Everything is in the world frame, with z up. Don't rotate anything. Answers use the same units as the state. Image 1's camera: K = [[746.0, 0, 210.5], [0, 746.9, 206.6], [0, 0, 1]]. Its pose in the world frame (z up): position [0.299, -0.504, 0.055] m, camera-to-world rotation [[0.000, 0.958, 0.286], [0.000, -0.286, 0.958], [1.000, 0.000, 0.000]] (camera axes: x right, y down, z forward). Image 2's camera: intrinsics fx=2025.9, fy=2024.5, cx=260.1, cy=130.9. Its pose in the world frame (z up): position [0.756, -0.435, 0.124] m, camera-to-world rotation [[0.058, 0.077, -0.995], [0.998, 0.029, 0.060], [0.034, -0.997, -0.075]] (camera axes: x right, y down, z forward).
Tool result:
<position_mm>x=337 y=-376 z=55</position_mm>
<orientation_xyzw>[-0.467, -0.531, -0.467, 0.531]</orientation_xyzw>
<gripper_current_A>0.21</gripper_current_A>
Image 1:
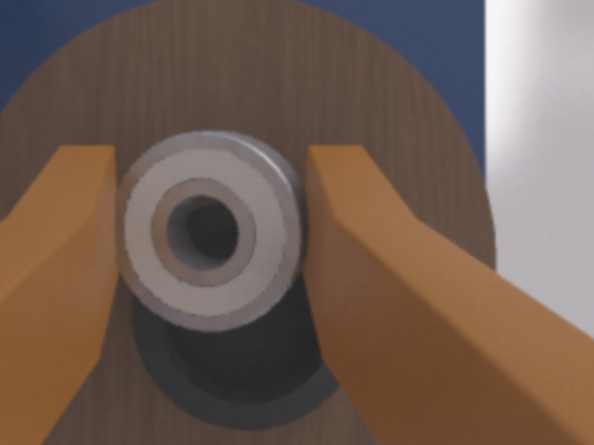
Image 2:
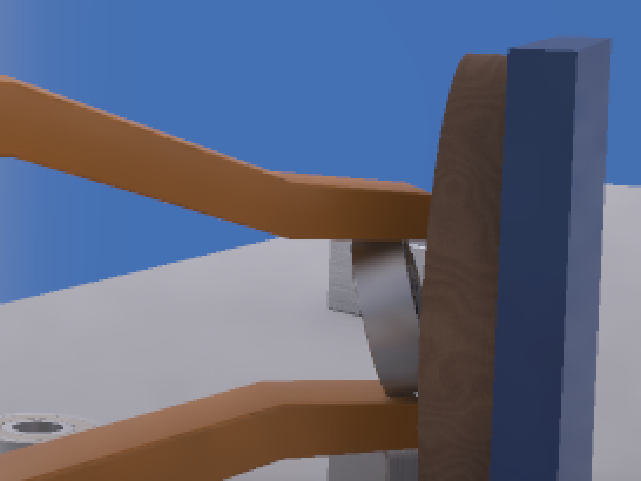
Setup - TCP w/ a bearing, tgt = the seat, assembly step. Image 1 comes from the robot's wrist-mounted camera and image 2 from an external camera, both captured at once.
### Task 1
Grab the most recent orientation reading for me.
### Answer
[-0.467, -0.531, -0.467, 0.531]
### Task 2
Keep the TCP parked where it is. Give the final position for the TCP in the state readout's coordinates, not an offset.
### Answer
x=337 y=-376 z=55
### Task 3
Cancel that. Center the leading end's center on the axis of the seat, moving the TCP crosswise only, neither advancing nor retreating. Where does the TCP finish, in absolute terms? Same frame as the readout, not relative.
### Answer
x=354 y=-381 z=61
